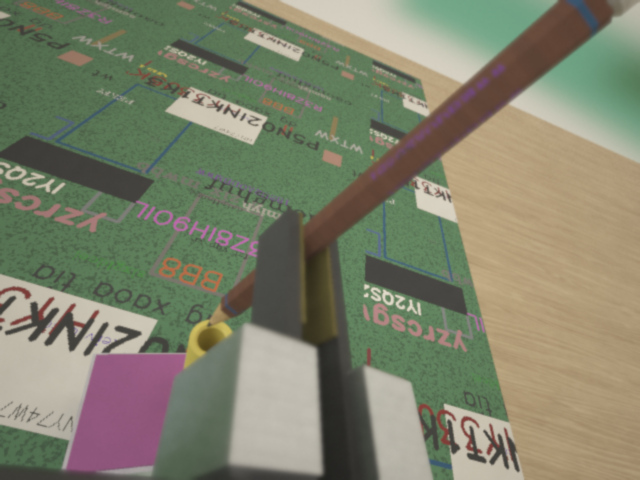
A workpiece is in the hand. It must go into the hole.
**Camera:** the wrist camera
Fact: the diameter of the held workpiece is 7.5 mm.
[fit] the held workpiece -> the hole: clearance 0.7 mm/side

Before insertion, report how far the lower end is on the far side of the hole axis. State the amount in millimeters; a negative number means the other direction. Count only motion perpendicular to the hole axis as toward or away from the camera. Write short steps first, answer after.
Lower end at (207, 326), hole at (211, 338)
Gap along the axis ≈ 7.9 mm
Pushed straight in, it lands at (204, 338)
Its miss has a component of 0.8 px closer to the camera
Scale that way ≈ 2.88 px/mm
Offset = 0.8 / 2.88 = 0.3 mm
Final answer: -0.3

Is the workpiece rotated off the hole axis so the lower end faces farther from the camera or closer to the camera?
closer

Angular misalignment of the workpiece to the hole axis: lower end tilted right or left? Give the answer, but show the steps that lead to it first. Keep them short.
Lower end at (207, 326)
50 mm back along its center line: (312, 238)
If it were straight, that would be at (236, 210)
The difference has a component of 81.7 px right
At about 4.46 px/mm, that's 81.7 / 4.46 = 18.3 mm
Its tail end leans asin(18.3 / 50) = 21° that way, so its lower end points left
Final answer: left

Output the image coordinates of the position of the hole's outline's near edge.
(208, 351)

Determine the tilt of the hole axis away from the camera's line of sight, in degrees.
28

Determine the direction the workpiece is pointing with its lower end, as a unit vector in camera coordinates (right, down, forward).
[-0.66, 0.54, 0.52]

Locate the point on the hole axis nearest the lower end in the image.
(215, 326)

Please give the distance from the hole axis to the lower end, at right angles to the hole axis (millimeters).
2.3
